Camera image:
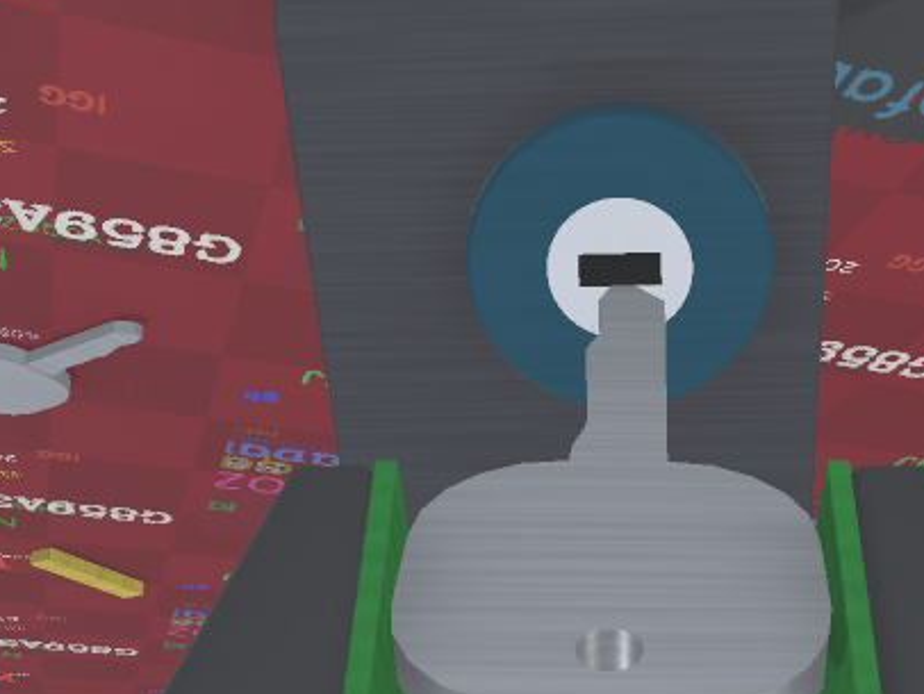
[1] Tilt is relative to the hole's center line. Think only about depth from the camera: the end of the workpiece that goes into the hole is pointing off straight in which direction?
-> Toward the camera
